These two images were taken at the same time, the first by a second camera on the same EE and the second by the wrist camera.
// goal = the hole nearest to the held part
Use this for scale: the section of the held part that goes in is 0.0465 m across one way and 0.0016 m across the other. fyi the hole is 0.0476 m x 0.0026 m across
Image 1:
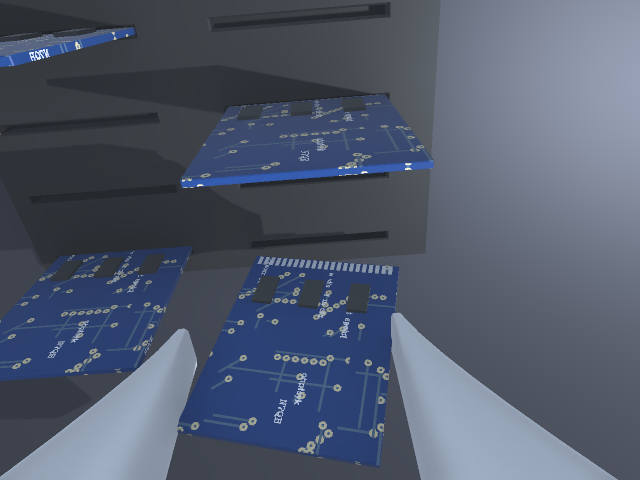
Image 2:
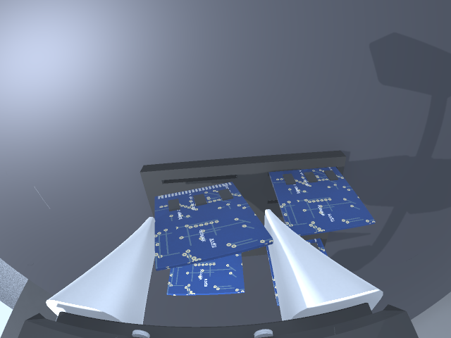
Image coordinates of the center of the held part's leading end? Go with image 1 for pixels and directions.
[325, 262]
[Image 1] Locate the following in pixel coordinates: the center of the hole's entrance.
[318, 240]
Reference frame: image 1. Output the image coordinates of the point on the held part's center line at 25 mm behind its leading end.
[308, 322]
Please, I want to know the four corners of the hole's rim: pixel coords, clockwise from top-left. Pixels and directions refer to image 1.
[249, 242], [387, 231], [387, 238], [250, 248]
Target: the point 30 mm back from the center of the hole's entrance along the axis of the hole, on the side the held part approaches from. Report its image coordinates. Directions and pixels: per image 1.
[321, 293]
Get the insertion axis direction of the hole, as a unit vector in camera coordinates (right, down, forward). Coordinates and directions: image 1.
[-0.03, -0.51, 0.86]
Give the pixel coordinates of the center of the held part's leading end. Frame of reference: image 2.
[194, 190]
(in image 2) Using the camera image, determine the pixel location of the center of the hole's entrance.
[199, 179]
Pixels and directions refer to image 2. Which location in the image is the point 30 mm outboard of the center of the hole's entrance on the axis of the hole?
[195, 210]
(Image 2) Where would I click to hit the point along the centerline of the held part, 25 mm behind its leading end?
[201, 211]
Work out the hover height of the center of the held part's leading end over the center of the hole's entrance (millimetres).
13 mm
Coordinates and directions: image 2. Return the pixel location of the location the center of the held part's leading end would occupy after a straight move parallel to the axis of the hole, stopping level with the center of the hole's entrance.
[195, 178]
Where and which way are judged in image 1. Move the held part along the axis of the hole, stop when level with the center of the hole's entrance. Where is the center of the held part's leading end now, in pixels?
[324, 242]
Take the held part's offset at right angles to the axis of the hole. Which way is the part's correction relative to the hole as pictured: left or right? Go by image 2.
Right
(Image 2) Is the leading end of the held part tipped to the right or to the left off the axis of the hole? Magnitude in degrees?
Left, 11°
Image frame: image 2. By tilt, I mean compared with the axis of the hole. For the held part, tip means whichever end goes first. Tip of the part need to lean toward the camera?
Yes
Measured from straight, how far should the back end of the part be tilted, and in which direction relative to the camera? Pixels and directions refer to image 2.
12°, away from the camera
